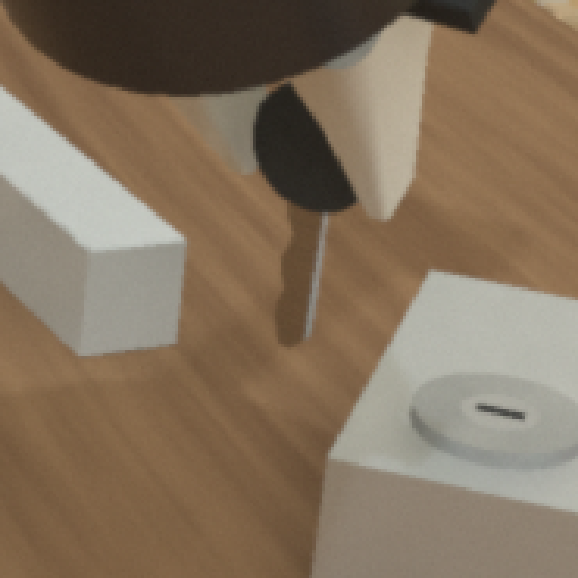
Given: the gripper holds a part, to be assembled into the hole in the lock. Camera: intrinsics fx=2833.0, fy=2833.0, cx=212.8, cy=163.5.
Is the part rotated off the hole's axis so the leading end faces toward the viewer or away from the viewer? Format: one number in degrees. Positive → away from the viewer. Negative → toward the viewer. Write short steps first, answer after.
If it were straight, the part would be seen about 65° from end-on
It's seen about 59° from end-on
Its upper end leans 65 - 59 = 6° toward the viewer, so its leading end points away from the viewer
=> 6
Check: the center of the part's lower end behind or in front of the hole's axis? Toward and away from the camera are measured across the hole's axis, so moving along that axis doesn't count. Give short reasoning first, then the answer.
Leading end at [286, 343], hole at [500, 412]
Gap along the axis ≈ 1.2 mm
Pushed straight in, it lands at [286, 349]
Its miss has a component of 30.8 px away from the viewer
Scale that way ≈ 2.41 px/mm
Offset = 30.8 / 2.41 = 12.8 mm
=> behind
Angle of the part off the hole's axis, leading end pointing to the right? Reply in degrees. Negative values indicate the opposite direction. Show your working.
Leading end at [286, 343]
30 mm back along its center line: [307, 198]
If it were straight, that would be at [305, 190]
The difference has a component of 3.8 px to the right
At about 5.69 px/mm, that's 3.8 / 5.69 = 0.7 mm
Its upper end leans asin(0.7 / 30) = 1° that way, so its leading end points to the left
=> -1
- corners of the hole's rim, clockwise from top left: [477, 403], [526, 414], [523, 420], [475, 410]
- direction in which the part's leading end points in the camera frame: [-0.11, 0.88, 0.46]
